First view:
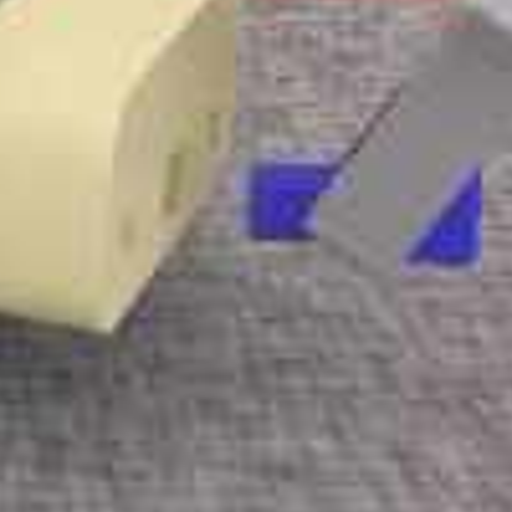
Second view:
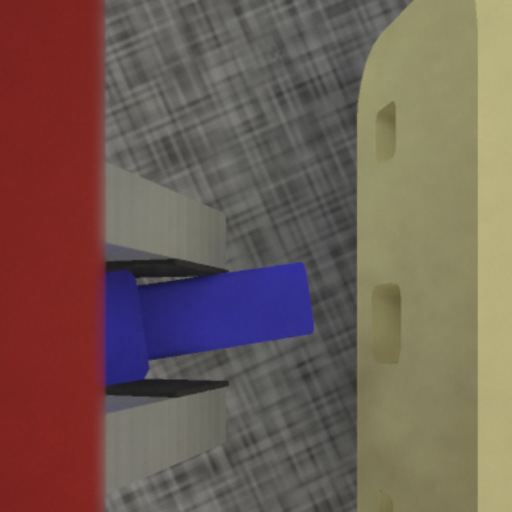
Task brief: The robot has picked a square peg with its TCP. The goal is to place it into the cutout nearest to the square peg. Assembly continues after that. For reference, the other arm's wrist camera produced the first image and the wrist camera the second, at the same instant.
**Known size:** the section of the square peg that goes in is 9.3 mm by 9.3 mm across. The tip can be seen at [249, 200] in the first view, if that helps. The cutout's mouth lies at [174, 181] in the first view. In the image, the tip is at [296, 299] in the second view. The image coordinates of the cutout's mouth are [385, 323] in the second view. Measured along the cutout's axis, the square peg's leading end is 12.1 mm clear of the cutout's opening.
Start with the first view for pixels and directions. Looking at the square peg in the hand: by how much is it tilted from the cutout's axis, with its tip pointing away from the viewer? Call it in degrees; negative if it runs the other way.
-5.8

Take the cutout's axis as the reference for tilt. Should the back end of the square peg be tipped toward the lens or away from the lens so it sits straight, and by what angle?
Toward the lens, 5.8°

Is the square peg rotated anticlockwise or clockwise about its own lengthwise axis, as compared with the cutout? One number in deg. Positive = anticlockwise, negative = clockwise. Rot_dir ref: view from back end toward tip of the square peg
0.0

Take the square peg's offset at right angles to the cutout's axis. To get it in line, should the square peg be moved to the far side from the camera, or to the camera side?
To the far side from the camera, 3.1 mm.

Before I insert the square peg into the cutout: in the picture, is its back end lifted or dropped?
Lifted

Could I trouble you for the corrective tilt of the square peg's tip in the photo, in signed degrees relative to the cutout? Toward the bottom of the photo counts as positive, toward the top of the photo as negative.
-8.8°
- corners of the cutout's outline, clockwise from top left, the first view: [186, 136], [179, 201], [161, 226], [168, 160]
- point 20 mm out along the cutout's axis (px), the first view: [308, 204]
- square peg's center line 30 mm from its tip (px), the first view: [464, 205]
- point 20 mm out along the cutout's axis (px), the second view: [236, 323]
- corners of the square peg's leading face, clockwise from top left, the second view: [279, 267], [304, 260], [315, 334], [289, 334]
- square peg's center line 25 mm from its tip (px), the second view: [110, 327]
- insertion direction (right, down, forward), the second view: [1.00, 0.00, 0.08]
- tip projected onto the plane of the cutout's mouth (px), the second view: [386, 299]
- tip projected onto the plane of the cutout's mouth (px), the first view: [168, 186]

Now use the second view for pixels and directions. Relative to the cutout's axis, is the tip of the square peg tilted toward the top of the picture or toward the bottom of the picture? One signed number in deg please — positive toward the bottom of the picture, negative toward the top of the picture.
-8.5

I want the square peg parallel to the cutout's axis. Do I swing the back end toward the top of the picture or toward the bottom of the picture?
up
